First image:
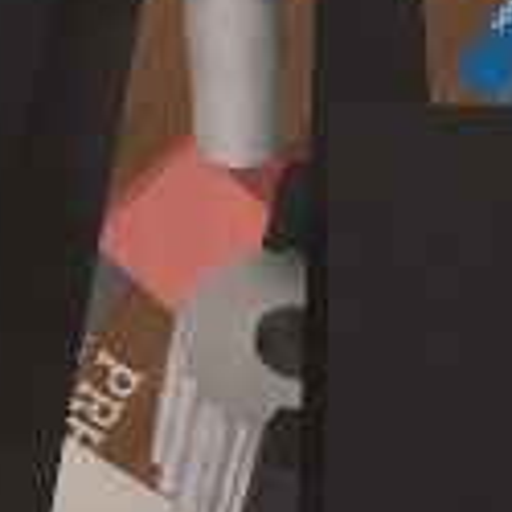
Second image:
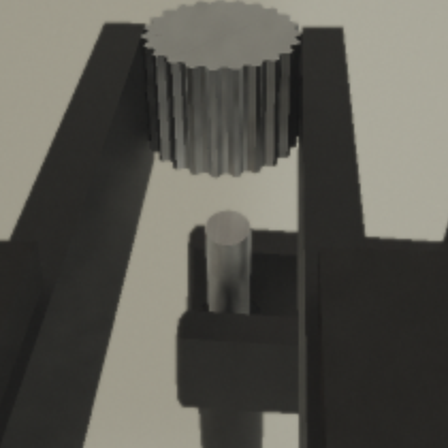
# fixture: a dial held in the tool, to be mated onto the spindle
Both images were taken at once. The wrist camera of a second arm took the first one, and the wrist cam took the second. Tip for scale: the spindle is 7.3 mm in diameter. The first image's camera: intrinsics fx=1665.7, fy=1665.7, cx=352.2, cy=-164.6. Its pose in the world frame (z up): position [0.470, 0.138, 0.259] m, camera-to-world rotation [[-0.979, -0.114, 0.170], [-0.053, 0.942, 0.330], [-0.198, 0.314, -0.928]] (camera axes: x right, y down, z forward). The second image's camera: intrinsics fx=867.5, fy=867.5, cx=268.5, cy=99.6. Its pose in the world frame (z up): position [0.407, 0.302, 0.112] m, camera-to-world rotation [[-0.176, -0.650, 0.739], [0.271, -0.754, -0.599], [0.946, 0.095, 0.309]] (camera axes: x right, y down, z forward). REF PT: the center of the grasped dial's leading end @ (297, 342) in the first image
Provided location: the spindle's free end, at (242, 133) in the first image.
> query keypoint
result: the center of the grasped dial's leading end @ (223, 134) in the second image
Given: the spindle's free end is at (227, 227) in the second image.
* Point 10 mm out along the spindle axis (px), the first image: (247, 225)
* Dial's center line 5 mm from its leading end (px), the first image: (287, 379)
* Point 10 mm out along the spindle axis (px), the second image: (226, 184)
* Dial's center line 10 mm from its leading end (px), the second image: (222, 70)
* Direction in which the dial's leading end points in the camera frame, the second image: [-0.01, 0.86, 0.50]
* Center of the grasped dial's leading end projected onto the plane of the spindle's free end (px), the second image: (225, 245)
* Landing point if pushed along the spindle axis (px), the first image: (291, 132)

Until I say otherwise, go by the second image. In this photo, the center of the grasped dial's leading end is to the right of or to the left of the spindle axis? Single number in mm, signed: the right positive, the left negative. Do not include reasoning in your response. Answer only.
-0.4

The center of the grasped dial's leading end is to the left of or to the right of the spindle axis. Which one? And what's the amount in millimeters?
0.4 mm left
